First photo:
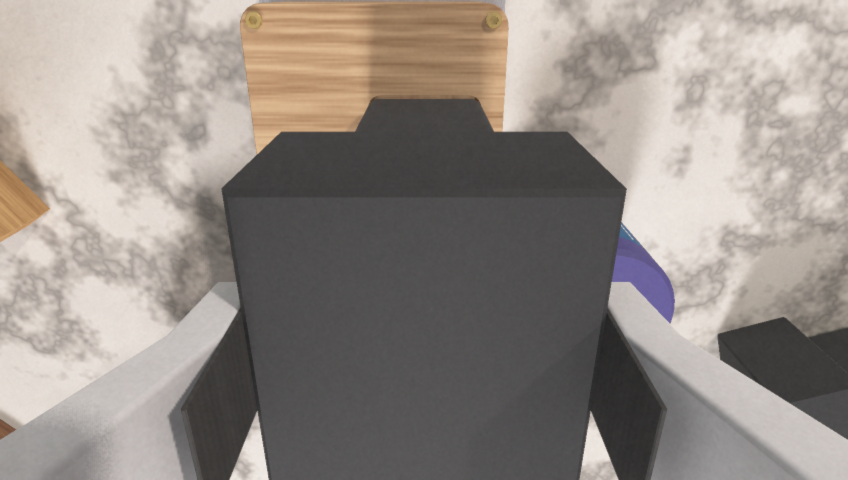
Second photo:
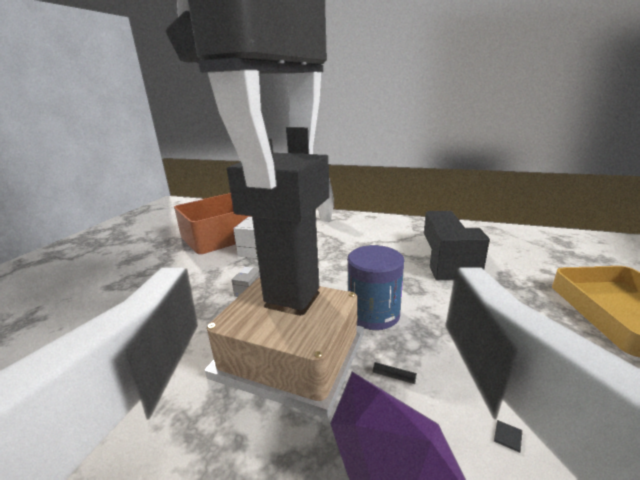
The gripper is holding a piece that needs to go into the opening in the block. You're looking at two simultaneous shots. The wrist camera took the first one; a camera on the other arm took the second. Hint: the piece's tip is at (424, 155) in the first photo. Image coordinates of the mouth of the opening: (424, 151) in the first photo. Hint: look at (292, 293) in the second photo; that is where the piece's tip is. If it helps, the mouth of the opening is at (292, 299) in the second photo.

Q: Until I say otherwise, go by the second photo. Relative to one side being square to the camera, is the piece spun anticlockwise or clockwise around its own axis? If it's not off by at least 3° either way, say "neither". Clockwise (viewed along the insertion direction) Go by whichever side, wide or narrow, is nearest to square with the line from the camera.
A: Clockwise
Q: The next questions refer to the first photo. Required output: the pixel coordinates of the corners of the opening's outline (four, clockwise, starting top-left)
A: (367, 95), (481, 95), (477, 202), (372, 202)
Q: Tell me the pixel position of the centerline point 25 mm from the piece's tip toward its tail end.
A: (424, 176)
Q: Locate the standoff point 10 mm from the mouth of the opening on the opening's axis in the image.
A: (424, 158)
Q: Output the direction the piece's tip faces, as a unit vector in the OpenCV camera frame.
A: [0.00, -0.41, 0.91]
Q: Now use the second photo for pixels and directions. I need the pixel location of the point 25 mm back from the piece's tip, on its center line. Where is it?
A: (289, 270)
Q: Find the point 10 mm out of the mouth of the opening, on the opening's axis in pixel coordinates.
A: (291, 290)
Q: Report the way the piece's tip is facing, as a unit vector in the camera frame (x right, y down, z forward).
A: [0.04, 0.90, 0.42]
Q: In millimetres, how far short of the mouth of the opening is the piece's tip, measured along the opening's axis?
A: 6 mm
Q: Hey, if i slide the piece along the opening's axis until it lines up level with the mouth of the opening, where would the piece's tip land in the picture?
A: (292, 299)
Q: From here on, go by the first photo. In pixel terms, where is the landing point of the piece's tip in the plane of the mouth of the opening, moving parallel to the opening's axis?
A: (424, 151)
